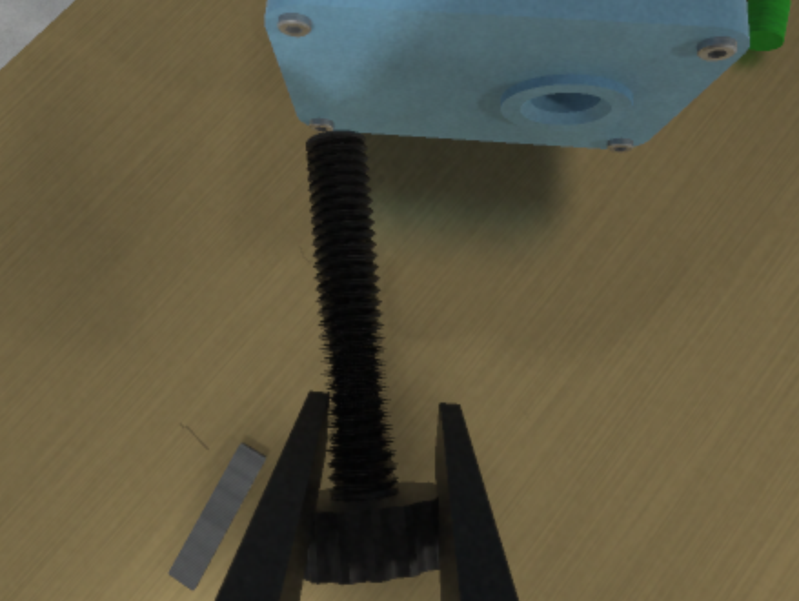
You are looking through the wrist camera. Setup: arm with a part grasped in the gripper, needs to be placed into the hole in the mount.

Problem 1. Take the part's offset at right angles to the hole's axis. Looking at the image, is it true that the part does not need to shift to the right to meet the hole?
No
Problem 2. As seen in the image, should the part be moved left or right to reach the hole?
Right
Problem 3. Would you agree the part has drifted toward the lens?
Yes
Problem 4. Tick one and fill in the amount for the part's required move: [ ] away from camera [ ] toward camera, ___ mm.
Away from camera, 6.7 mm
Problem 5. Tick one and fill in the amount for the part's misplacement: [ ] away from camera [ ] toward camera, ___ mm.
Toward camera, 6.7 mm
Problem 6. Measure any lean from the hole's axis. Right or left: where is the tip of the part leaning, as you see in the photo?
left
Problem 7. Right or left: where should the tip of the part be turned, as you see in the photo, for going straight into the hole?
right
